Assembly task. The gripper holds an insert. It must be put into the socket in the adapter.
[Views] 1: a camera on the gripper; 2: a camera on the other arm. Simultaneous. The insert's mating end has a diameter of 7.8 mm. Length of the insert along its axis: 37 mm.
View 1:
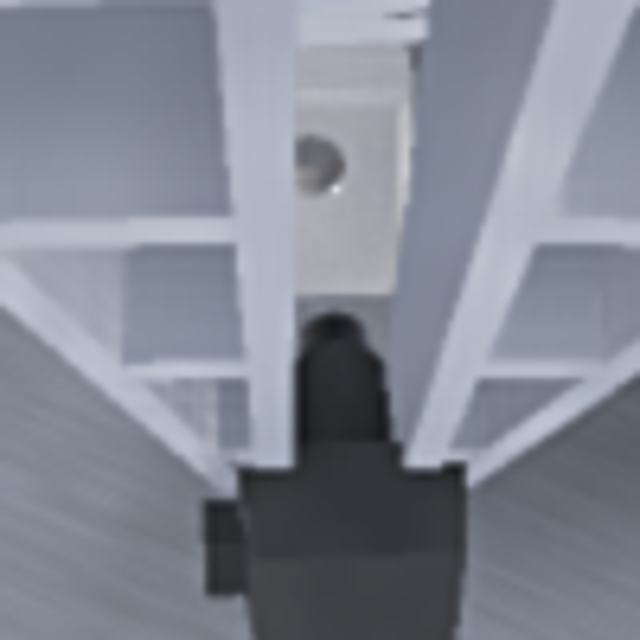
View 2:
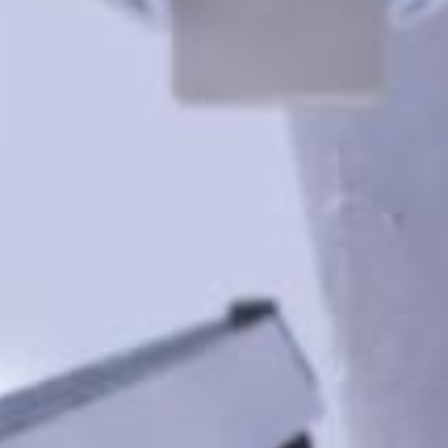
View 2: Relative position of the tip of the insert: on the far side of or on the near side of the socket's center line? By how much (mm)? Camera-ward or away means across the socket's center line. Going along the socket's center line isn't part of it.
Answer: Near side, 1.4 mm
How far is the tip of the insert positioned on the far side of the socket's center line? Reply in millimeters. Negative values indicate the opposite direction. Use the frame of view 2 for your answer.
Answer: -1.4
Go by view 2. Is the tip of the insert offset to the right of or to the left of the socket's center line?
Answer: Right
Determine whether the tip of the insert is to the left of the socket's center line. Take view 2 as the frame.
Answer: No
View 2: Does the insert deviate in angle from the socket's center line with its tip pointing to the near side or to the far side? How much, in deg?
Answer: Far side, 1 degree
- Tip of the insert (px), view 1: (333, 338)
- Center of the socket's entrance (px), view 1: (310, 166)
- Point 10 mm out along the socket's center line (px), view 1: (313, 213)
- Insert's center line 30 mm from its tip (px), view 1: (353, 555)
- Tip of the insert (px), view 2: (253, 301)
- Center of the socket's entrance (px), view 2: (239, 106)
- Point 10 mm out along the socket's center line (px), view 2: (239, 171)
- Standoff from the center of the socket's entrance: 30.0 mm
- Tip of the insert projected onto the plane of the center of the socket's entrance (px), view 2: (253, 106)
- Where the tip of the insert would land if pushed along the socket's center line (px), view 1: (321, 180)
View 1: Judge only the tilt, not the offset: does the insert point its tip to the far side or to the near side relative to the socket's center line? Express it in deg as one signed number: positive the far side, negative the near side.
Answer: -2
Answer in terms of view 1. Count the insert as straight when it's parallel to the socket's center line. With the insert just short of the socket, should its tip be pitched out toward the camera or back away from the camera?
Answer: Back away from the camera
